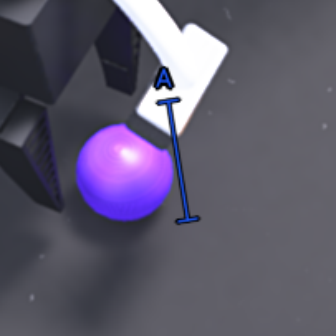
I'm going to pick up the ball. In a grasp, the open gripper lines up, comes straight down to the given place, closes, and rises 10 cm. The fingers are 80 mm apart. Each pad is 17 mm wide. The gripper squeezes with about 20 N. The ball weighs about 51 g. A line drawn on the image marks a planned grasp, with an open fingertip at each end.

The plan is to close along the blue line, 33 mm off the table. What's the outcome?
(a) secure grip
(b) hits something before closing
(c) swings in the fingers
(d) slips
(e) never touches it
d
